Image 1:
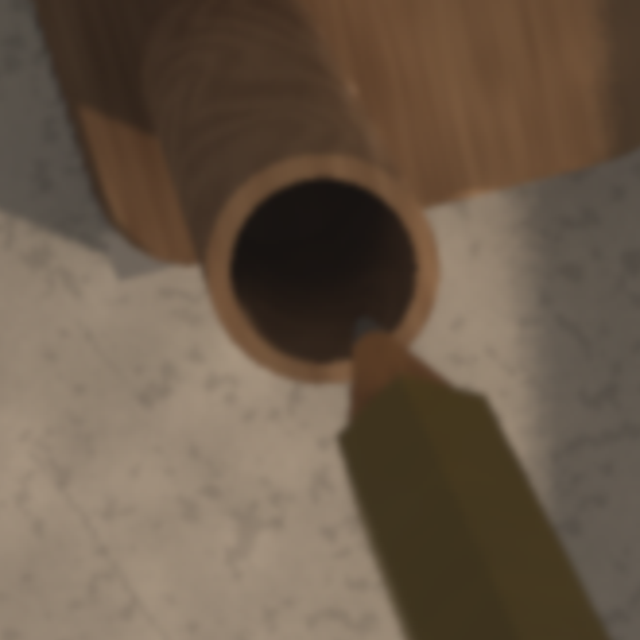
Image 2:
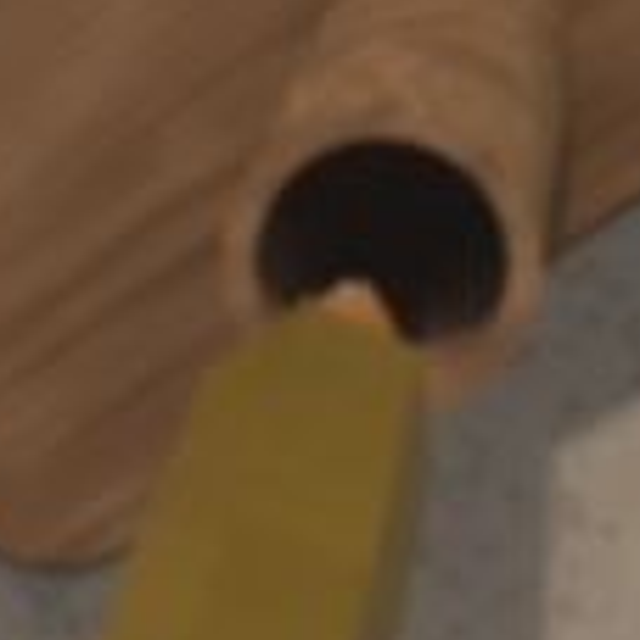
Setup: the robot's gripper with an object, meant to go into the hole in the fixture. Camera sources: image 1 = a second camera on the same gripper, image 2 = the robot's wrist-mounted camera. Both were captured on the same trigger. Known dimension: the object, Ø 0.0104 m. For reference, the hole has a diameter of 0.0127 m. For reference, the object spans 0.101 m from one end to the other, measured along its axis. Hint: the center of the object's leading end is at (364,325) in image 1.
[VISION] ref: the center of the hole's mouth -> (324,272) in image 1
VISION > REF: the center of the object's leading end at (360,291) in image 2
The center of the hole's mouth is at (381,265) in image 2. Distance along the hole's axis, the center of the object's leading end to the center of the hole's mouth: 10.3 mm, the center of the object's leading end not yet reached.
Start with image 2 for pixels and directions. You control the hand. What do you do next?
Shift the object 1.1 mm toward the bottom of the picture. Then guide it straight in.
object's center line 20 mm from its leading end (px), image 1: (413,438)
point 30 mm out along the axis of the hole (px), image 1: (394,432)
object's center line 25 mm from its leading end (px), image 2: (316,433)
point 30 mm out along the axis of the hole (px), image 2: (330,426)
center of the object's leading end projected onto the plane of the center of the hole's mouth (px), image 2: (376,242)
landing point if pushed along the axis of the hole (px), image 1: (341,274)
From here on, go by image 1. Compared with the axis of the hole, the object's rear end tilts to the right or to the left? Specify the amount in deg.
0°
